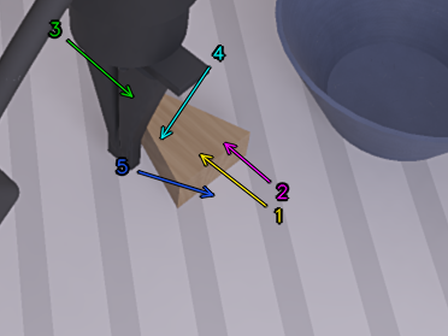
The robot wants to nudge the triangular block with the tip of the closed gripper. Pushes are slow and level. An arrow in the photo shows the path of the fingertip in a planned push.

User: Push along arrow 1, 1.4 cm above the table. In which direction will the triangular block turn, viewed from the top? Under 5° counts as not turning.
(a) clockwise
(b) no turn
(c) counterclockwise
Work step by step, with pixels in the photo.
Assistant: The push goes from [265, 205] to [201, 155].
In the photo, it goes mostly left.
The center of mass is at [179, 140].
The push's line passes through the center of mass.
Pushing left, through the center of mass, slides it with almost no turn.
Answer: b
